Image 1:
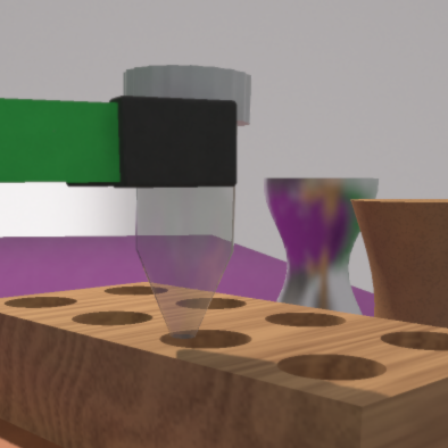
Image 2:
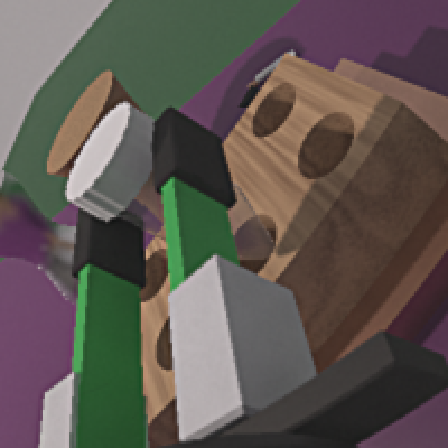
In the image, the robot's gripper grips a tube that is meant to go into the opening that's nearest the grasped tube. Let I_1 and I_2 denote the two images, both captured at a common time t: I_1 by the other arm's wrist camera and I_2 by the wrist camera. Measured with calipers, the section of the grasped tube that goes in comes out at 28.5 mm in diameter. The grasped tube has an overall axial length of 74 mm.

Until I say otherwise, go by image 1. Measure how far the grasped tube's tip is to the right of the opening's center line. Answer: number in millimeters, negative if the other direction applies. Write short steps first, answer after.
Tip at (182, 336), opening at (205, 338)
Gap along the axis ≈ 3.9 mm
Pushed straight in, it lands at (182, 349)
Its miss has a component of 22.7 px left
Scale that way ≈ 3.26 px/mm
Offset = 22.7 / 3.26 = 7.0 mm
So: -7.0

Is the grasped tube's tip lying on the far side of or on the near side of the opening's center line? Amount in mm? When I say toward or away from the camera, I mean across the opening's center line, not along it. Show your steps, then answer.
Image 1: tip at (182, 336), opening at (205, 338)
Image 2: tip at (268, 250), opening at (249, 247)
Let g be the gap along the axis, d the offset away from image 1's camera, and s the offset to the right in image 1
s ≈ -7.0 mm
In image 1 it looks 0.6 mm out along the axis: 0.98 g + 0.21 d = 0.6
In image 2 it looks -2.3 mm across the axis (down is positive): 0.53 d - 0.85 s = -2.3
Solving: g = 3.9 mm, d = -15.6 mm
So: 15.6 mm to the near side

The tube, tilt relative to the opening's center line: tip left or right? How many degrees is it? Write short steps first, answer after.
Tip at (182, 336)
50 mm back along its center line: (186, 163)
If it were straight, that would be at (182, 163)
The difference has a component of 4.0 px right
At about 3.53 px/mm, that's 4.0 / 3.53 = 1.1 mm
Its tail end leans asin(1.1 / 50) = 1° that way, so its tip points left
So: 1 deg left

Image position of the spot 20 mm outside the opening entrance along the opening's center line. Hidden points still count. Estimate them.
(205, 275)

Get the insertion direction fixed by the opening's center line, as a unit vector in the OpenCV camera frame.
[0.00, 0.98, 0.19]

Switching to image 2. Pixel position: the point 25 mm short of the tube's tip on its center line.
(216, 221)

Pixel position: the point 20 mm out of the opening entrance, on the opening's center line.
(211, 227)

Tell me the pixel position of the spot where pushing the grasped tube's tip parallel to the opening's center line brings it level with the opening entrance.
(275, 254)
